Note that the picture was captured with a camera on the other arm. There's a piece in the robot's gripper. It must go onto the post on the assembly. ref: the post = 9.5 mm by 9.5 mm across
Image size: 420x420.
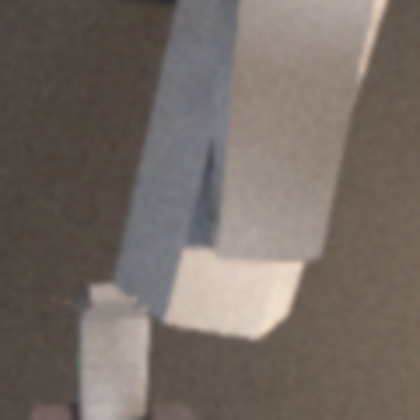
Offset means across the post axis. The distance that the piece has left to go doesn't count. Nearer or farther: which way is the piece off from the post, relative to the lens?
Nearer

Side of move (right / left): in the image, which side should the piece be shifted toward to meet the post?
Left

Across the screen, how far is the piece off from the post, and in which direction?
11.6 mm to the right

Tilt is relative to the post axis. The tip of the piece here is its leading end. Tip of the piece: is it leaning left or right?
Left.

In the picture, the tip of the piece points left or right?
left

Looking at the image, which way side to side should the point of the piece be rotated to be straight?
Right

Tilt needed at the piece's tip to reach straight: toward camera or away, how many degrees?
Away, 4.5°

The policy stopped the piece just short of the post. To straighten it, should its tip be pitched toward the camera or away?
Its tip should be pitched away from the camera.

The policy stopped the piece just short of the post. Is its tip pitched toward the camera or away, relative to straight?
Its tip is pitched toward the camera.
